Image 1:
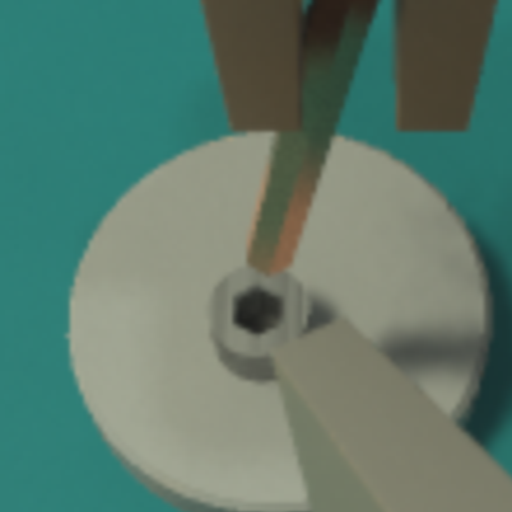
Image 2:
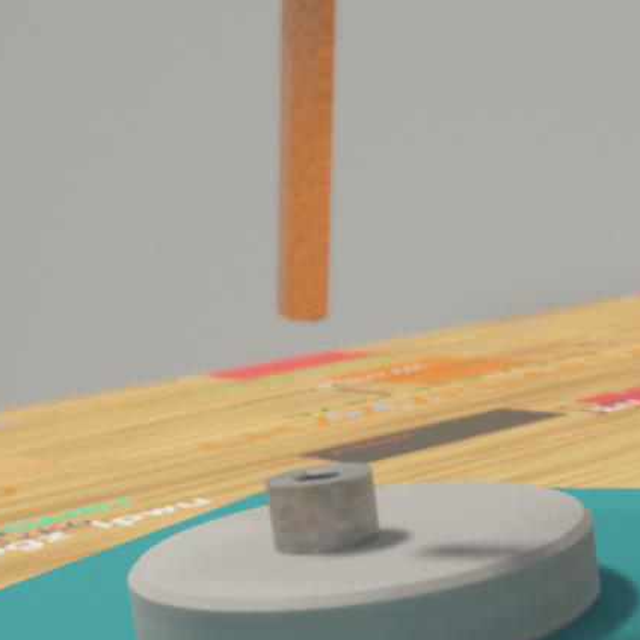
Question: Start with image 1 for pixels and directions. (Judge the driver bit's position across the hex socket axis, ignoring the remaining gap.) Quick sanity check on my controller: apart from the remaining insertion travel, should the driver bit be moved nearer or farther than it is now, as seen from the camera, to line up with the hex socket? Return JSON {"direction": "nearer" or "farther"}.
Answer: {"direction": "farther"}
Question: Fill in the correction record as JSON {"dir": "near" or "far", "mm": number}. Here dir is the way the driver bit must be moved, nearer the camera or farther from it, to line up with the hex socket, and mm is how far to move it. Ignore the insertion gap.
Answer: {"dir": "far", "mm": 2.3}
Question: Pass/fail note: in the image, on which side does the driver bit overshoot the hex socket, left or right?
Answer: Right
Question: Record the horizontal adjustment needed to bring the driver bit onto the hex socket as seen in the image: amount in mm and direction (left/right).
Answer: 1.7 mm left
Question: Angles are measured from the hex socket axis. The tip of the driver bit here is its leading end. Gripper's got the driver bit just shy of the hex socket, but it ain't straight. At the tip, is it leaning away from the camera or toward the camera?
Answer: Away
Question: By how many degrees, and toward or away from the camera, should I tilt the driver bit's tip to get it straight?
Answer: 2 degrees, toward the camera.
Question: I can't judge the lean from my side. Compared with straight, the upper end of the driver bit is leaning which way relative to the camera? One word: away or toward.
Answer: toward
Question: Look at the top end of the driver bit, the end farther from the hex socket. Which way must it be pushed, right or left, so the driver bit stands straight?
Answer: Left
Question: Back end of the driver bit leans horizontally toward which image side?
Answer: Right
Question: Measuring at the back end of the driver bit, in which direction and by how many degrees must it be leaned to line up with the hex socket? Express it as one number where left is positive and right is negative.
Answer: +11°
